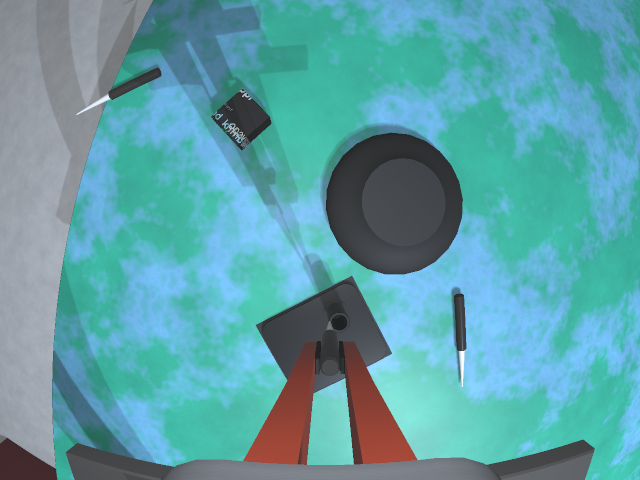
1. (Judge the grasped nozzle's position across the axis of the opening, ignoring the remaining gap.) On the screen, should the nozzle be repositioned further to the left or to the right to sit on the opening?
It should be repositioned further to the right.

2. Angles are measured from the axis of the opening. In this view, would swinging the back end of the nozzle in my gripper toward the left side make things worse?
Yes

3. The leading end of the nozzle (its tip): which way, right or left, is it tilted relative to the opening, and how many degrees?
Right, 3°

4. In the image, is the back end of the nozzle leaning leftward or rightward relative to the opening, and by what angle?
Leftward, 3°
